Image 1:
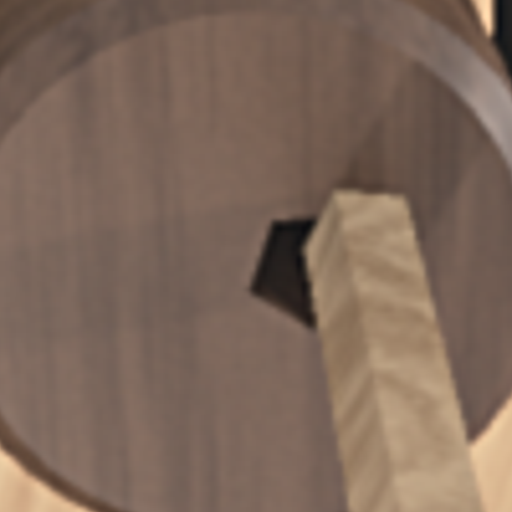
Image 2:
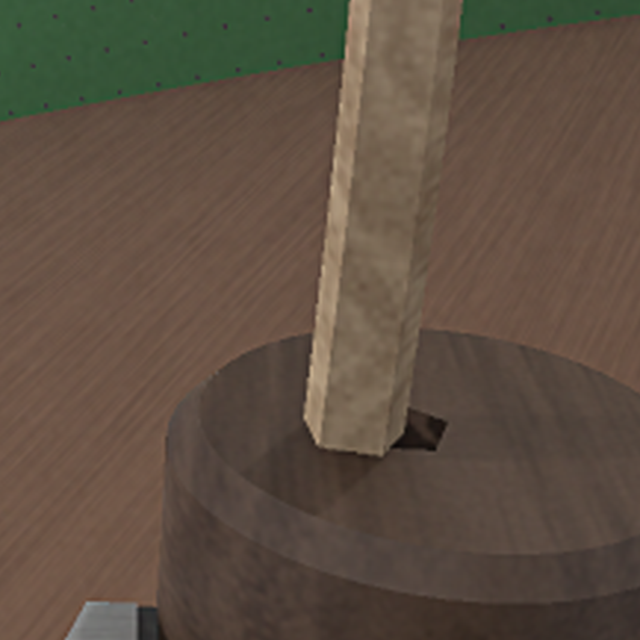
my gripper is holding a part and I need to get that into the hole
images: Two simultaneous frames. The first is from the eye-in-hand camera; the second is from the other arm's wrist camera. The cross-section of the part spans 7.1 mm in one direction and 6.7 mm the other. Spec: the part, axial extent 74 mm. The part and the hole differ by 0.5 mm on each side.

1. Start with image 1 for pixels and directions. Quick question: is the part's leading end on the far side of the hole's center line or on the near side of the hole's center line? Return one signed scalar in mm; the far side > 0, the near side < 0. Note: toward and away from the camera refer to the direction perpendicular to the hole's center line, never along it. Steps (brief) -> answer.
Image 1: tip at (363, 236), hole at (313, 269)
Image 2: tip at (352, 434), hole at (393, 426)
Let g be the gap along the axis, d the offset away from image 1's camera, and s the offset to the right in image 1
s ≈ 3.5 mm
In image 1 it looks -1.3 mm out along the axis: 0.44 g + 0.9 d - 0.02 s = -1.3
In image 2 it looks -0.9 mm out along the axis: 0.9 g + 0.4 d - 0.16 s = -0.9
Solving: g = 0.3 mm, d = -1.5 mm
So: -1.5

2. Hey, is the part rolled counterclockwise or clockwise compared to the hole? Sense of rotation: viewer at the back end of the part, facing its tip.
Clockwise

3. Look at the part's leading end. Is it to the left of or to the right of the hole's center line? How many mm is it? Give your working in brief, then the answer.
Tip at (363, 236), hole at (313, 269)
Gap along the axis ≈ 0.2 mm
Pushed straight in, it lands at (362, 235)
Its miss has a component of 56.5 px right
Scale that way ≈ 15.94 px/mm
Offset = 56.5 / 15.94 = 3.5 mm
So: Right, 3.5 mm

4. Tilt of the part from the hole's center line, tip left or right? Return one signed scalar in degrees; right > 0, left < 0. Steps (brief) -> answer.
Tip at (363, 236)
30 mm back along its center line: (414, 475)
If it were straight, that would be at (427, 474)
The difference has a component of 12.5 px left
At about 18.83 px/mm, that's 12.5 / 18.83 = 0.7 mm
Its back end leans asin(0.7 / 30) = 1° that way, so its tip points right
So: 1
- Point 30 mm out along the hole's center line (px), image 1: (368, 511)
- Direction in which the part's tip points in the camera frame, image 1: [0.09, -0.50, 0.86]
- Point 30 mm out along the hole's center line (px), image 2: (439, 6)
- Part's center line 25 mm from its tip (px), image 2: (397, 82)
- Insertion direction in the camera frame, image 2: [-0.02, 0.87, 0.49]
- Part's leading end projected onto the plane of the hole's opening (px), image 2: (352, 437)

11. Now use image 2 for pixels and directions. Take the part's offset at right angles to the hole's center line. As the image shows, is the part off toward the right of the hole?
No

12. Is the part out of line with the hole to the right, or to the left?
left
